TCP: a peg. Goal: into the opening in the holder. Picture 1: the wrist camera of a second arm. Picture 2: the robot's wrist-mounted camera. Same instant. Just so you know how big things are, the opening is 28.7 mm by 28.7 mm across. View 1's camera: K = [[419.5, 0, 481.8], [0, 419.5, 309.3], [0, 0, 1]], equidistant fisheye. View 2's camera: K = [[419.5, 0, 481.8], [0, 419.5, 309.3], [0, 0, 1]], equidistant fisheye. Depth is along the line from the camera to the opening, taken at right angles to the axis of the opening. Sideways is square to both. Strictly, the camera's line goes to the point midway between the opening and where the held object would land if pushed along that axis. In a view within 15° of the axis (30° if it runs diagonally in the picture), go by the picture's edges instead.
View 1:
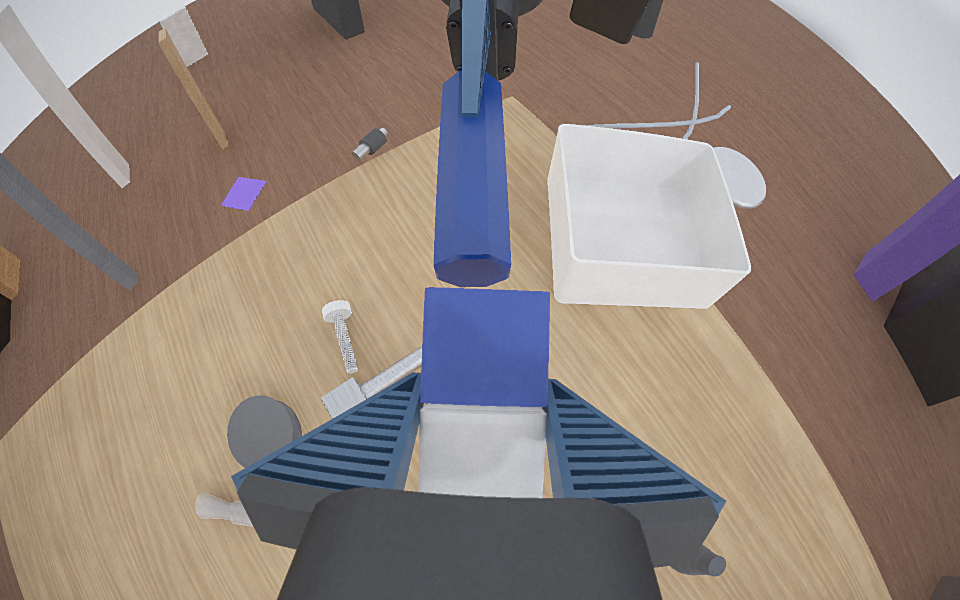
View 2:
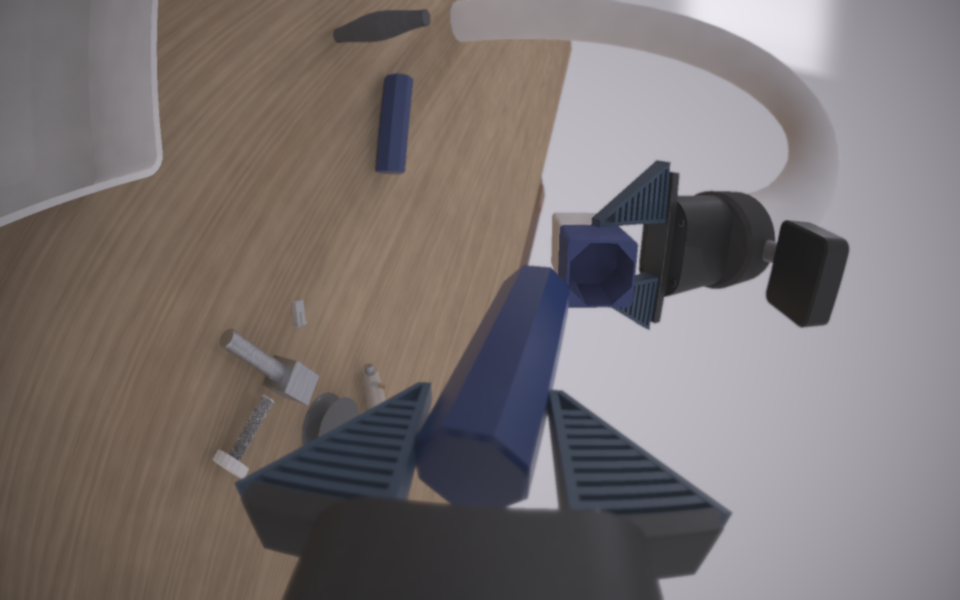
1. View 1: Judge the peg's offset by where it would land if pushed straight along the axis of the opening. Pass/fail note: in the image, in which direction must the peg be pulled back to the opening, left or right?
Right

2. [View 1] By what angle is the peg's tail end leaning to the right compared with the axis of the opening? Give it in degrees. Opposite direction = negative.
-3

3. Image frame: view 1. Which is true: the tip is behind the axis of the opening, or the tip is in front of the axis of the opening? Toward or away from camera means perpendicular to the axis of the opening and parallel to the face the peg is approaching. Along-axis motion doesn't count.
Behind

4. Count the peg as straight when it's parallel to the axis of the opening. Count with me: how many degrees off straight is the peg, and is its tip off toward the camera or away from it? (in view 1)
13 degrees, toward the camera.

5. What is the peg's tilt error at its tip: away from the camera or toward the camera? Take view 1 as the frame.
The tip is off by 13° toward the camera.
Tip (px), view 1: (472, 274)
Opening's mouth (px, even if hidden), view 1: (486, 297)
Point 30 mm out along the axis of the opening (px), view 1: (489, 196)
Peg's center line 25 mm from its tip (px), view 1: (472, 213)
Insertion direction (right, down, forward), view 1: [-0.03, 0.99, -0.11]
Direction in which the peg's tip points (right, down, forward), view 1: [0.01, 0.95, -0.32]
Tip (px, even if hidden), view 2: (536, 295)
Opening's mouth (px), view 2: (601, 275)
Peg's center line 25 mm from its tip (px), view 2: (525, 325)
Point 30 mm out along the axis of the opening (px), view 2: (619, 302)
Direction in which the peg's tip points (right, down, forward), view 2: [0.26, -0.45, 0.86]
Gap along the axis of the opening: 12.2 mm
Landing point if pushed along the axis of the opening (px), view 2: (534, 284)
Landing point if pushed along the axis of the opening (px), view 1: (471, 308)

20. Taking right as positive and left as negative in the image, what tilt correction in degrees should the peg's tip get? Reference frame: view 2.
-13°

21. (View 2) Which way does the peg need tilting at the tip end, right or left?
Left

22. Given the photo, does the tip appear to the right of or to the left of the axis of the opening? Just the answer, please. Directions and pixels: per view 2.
Left

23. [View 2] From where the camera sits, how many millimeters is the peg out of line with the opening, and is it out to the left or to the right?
28.7 mm, to the left
